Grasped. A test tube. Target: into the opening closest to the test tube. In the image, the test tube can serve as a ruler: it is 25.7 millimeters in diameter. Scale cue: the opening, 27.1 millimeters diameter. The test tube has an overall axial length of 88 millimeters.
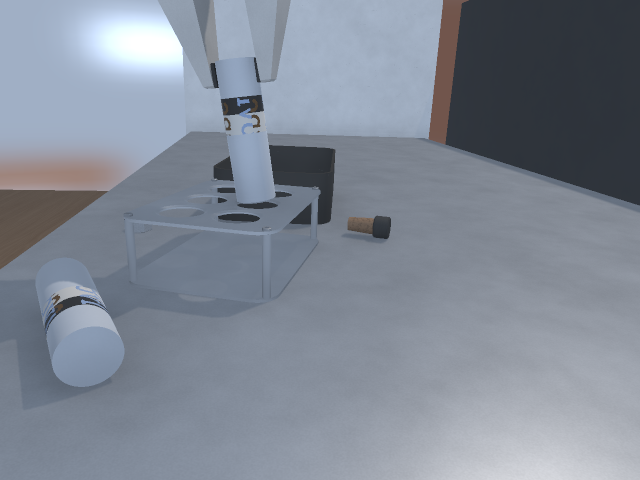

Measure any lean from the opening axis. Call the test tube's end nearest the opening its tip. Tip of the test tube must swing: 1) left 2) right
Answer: 1
